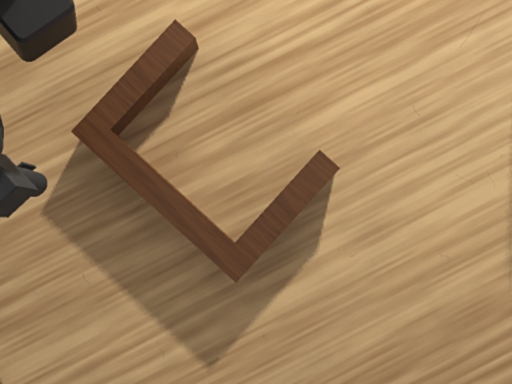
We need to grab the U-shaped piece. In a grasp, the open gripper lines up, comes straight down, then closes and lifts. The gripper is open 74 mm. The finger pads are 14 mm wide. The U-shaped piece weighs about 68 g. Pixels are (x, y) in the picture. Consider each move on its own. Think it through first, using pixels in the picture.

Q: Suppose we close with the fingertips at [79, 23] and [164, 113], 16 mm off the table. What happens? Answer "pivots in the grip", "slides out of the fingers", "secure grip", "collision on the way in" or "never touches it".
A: Way in: clear.
The fingers overlap it by 10 mm from their tips.
Width at the pads: 17 mm
Once gripped, the pads press on it head-on.
Weight: about 68 g
Center of mass: [192, 168], 58 mm horizontally from the middle of where it's gripped
The pads can hold that.
Answer: secure grip

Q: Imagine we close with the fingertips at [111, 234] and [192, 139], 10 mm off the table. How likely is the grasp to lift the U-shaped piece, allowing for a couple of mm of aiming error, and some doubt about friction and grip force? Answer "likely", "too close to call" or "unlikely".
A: Way in: clear.
The fingers overlap it by 16 mm from their tips.
Width at the pads: 16 mm
Once gripped, the pads press on it head-on.
Weight: about 68 g
Center of mass: [192, 168], 25 mm horizontally from the middle of where it's gripped
The pads can hold that.
Answer: likely

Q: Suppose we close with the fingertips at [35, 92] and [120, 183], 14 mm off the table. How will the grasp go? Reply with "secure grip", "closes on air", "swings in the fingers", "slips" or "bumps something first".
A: Way in: a finger hits the U-shaped piece at [124, 176].
Answer: bumps something first

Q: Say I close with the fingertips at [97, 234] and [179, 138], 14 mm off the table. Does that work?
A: Way in: clear.
The fingers overlap it by 12 mm from their tips.
Width at the pads: 16 mm
Once gripped, the pads press on it head-on.
Weight: about 68 g
Center of mass: [192, 168], 28 mm horizontally from the middle of where it's gripped
The pads can hold that.
Answer: Yes.

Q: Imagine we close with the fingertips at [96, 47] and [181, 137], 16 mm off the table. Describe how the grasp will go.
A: Way in: clear.
The fingers overlap it by 10 mm from their tips.
Width at the pads: 16 mm
Once gripped, the pads press on it head-on.
Weight: about 68 g
Center of mass: [192, 168], 58 mm horizontally from the middle of where it's gripped
The pads can hold that.
Answer: It's held firmly, and lifts cleanly.

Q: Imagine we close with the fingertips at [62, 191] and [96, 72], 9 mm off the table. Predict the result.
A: Way in: clear.
The fingers overlap it by 16 mm from their tips.
They meet a corner or a slope.
That's too steep for friction to hold.
Answer: It slips out as the fingers close.
